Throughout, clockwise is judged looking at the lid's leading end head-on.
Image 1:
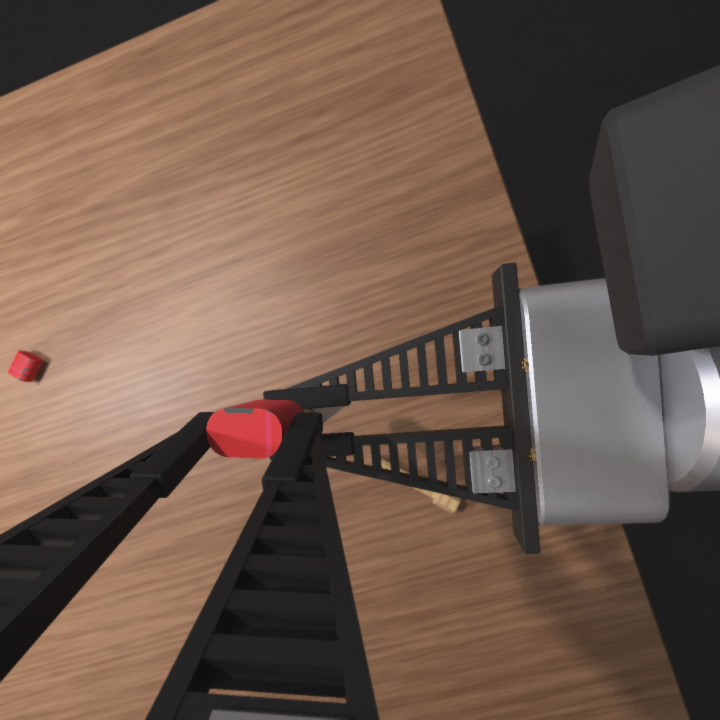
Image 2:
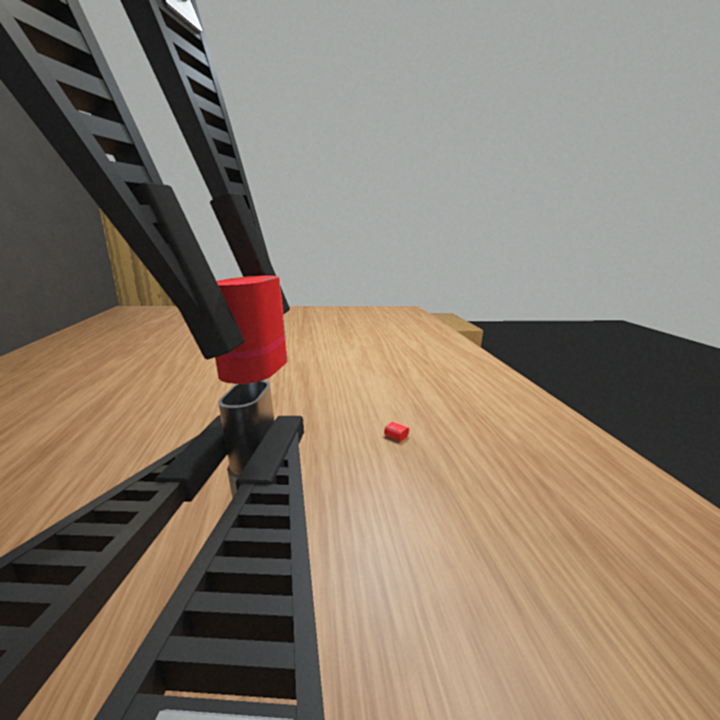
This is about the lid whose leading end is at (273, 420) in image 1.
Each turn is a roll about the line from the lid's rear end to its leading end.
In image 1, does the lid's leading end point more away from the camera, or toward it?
away
